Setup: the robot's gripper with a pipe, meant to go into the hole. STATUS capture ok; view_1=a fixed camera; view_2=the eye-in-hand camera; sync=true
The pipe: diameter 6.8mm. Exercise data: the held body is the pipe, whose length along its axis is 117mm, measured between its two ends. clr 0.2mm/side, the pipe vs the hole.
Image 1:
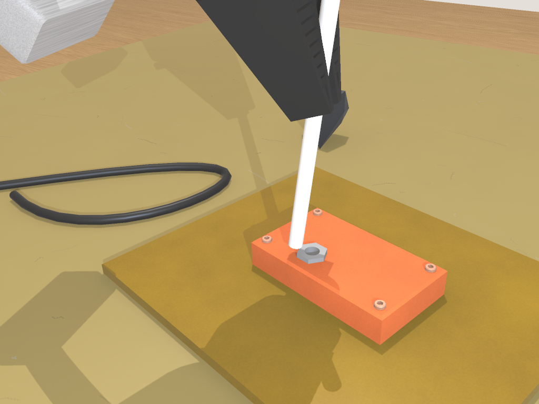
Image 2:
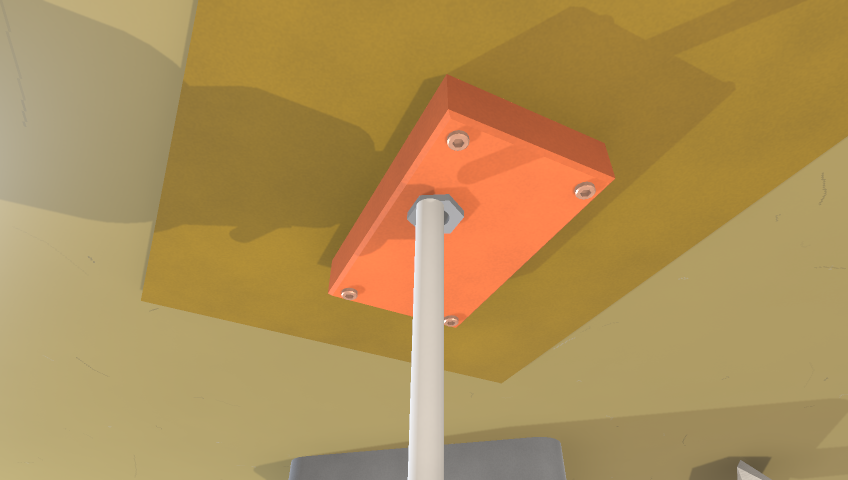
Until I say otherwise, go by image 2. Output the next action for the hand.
Swing the pipe's back end 7.8° closer to the camera, pivoting on its tip. Shift the pipe 1 mm right and 8 mm farther from the camera. Then push it straight in.
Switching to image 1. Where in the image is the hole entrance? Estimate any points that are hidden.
[312, 251]
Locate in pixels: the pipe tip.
[295, 244]
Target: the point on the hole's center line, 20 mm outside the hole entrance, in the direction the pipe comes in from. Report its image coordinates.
[312, 214]
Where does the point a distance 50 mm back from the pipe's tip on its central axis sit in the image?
[308, 151]
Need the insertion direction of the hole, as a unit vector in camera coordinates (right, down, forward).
[0.03, 0.87, 0.50]
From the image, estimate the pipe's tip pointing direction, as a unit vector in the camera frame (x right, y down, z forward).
[-0.09, 0.83, 0.55]
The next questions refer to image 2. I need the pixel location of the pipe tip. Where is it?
[430, 206]
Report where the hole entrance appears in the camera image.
[435, 218]
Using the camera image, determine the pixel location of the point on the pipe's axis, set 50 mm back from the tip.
[426, 412]
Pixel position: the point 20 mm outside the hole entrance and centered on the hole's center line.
[436, 281]
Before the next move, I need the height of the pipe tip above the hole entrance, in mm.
3 mm
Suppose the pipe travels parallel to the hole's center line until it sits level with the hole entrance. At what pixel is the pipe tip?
[430, 197]
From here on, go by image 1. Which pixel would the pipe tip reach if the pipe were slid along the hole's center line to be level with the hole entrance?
[295, 249]
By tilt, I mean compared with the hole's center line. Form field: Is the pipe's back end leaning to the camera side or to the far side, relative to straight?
The back end leans 3.5° to the camera side.
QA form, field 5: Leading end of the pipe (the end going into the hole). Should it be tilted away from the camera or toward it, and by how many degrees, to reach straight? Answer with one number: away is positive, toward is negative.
-3.5°
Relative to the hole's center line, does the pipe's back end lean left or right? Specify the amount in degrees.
right, 7.1°
